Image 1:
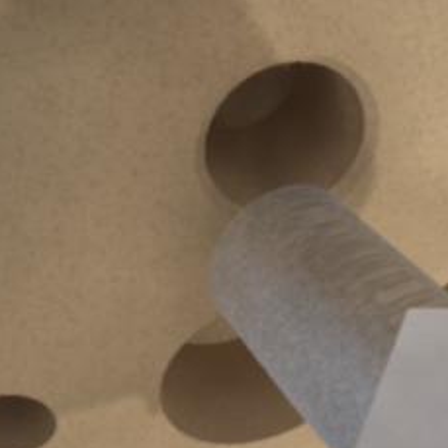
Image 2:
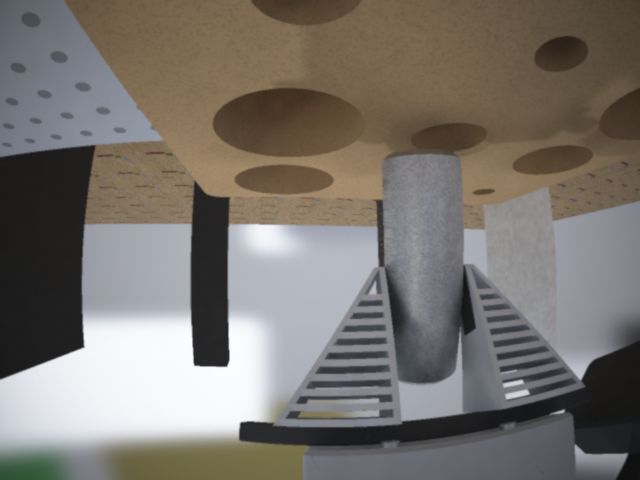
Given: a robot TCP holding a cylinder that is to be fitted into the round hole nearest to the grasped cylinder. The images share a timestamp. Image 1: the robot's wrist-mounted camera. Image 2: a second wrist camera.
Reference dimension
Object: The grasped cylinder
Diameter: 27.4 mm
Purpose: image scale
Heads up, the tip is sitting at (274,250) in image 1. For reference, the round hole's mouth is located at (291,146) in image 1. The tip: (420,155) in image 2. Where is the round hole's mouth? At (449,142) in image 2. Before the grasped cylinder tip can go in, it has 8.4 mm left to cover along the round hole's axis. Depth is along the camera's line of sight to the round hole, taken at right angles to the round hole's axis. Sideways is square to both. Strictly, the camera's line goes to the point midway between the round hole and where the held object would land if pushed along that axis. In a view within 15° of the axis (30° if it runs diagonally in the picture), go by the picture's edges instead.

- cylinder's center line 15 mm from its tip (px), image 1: (322,300)
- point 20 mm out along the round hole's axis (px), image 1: (336,210)
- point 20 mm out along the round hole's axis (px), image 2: (456,194)
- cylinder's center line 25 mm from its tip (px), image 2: (423,229)
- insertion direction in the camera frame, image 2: [-0.01, -0.99, 0.12]
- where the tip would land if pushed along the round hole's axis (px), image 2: (418,133)
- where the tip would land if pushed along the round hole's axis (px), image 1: (260,222)

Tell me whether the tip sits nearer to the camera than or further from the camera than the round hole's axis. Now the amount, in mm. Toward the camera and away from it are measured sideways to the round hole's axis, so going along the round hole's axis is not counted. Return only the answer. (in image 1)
further, 10.9 mm

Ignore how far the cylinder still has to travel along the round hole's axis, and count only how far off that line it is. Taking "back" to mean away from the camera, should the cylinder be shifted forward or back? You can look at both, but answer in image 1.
forward

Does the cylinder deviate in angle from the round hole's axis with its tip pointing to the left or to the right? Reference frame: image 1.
left

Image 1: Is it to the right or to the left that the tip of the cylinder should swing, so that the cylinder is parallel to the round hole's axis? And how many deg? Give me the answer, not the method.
right, 11.0°

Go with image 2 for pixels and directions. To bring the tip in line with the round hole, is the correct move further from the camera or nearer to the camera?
further

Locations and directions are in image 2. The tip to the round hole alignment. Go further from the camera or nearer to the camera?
further
